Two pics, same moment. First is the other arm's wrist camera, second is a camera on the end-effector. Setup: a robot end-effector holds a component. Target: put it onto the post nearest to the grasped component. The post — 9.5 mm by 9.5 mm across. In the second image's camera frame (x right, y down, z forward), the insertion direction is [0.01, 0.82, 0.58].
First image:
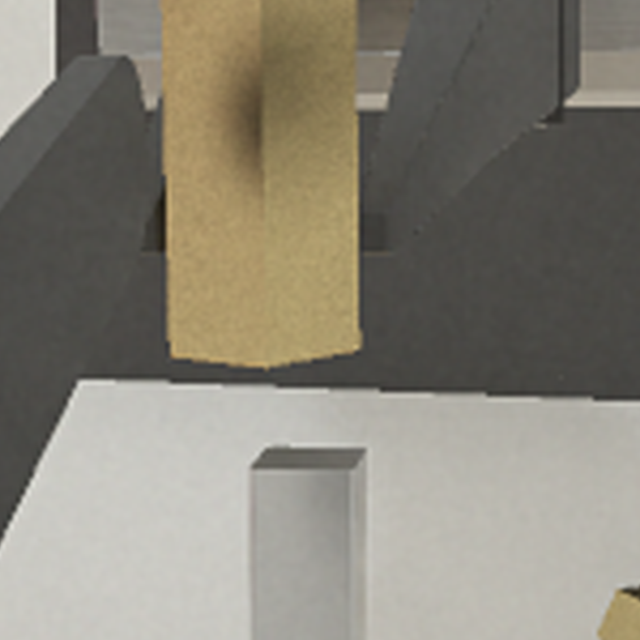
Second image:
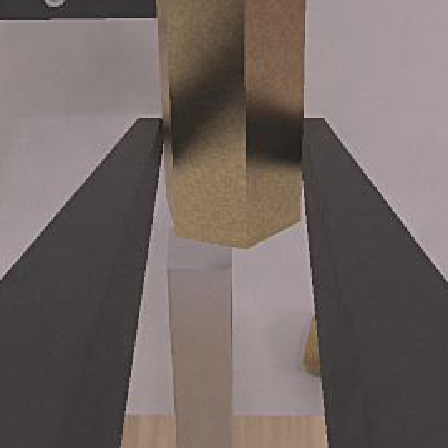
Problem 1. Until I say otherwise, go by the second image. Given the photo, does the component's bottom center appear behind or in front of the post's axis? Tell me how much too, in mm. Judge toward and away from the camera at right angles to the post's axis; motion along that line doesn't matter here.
4.0 mm in front
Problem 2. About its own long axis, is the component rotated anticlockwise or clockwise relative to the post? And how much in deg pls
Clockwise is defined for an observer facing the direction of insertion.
11.5° anticlockwise
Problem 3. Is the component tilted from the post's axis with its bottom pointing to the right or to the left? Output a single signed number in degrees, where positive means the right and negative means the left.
0.2
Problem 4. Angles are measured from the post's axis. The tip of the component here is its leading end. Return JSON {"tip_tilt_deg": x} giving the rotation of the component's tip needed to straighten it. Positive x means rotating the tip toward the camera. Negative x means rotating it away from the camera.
{"tip_tilt_deg": -7.1}
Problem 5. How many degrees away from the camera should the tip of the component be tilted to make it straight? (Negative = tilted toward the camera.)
7.1°
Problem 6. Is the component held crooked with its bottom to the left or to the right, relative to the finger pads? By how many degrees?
0.6° right
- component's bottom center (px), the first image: [264, 340]
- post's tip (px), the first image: [309, 457]
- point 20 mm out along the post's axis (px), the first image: [308, 238]
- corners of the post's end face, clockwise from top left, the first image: [266, 446], [367, 447], [354, 469], [248, 468]
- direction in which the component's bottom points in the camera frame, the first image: [0.00, 0.99, 0.13]
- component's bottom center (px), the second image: [232, 210]
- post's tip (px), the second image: [200, 246]
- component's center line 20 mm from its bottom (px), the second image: [230, 80]
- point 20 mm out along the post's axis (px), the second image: [196, 136]
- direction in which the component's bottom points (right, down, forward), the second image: [0.02, 0.88, 0.47]
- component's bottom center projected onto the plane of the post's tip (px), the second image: [232, 264]
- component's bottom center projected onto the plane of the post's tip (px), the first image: [264, 448]
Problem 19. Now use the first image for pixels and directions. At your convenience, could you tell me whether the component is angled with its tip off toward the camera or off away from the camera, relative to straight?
Away
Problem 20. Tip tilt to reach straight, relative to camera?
7.1° toward the camera.
